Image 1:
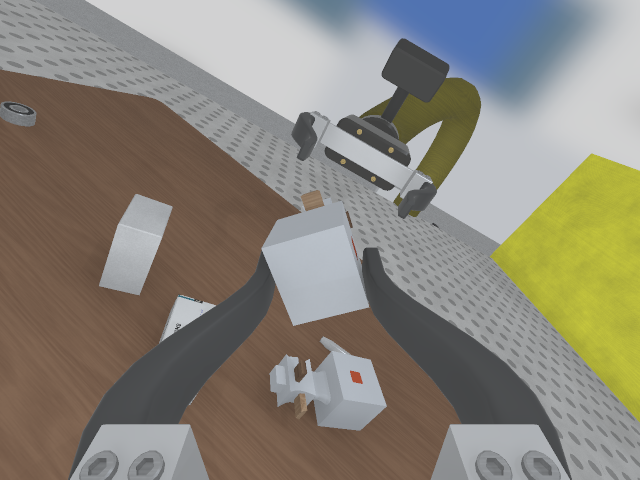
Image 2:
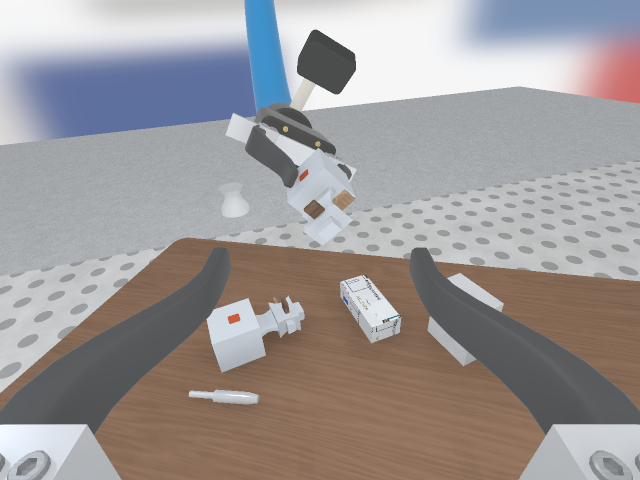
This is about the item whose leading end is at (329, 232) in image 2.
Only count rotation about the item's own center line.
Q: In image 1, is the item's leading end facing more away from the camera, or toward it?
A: Away

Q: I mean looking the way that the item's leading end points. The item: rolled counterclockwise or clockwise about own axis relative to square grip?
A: Counterclockwise
